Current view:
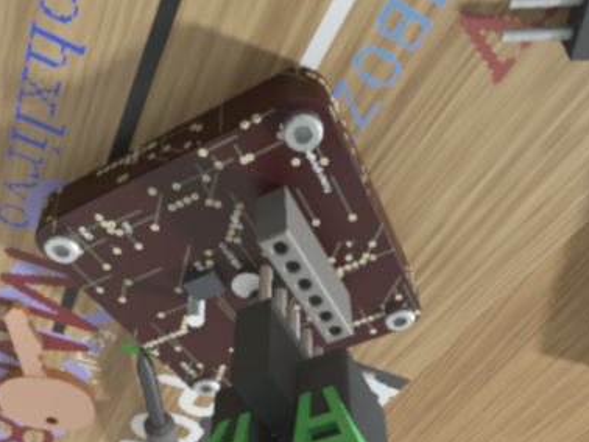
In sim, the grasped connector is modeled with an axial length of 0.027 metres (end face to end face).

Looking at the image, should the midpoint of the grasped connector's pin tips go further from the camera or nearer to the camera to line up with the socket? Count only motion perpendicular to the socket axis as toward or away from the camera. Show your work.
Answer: Leading end at (299, 322), socket at (309, 293)
Gap along the axis ≈ 13.2 mm
Pushed straight in, it lands at (296, 270)
Its miss has a component of 23.3 px nearer to the camera
Scale that way ≈ 3.82 px/mm
Offset = 23.3 / 3.82 = 6.1 mm
=> further

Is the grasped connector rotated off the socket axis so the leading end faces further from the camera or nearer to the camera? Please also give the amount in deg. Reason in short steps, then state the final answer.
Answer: Leading end at (299, 322)
10 mm back along its center line: (299, 362)
If it were straight, that would be at (301, 366)
The difference has a component of 3.7 px nearer to the camera
At about 3.71 px/mm, that's 3.7 / 3.71 = 1.0 mm
Its back end leans asin(1.0 / 10) = 6° that way, so its leading end points further from the camera
=> 6° further

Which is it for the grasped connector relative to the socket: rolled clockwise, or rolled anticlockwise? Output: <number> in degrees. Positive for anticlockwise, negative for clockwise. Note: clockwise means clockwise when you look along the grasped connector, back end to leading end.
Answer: 0

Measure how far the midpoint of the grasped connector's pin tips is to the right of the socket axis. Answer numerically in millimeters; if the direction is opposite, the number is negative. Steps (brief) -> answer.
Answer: Leading end at (299, 322), socket at (309, 293)
Gap along the axis ≈ 13.2 mm
Pushed straight in, it lands at (296, 270)
Its miss has a component of 11.3 px to the left
Scale that way ≈ 5.14 px/mm
Offset = 11.3 / 5.14 = 2.2 mm
=> -2.2

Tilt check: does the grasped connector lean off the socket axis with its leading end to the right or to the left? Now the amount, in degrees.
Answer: 2° right

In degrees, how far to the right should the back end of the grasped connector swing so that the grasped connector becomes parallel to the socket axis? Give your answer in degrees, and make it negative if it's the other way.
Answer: 2

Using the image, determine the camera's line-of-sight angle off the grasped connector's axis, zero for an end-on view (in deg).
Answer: 42
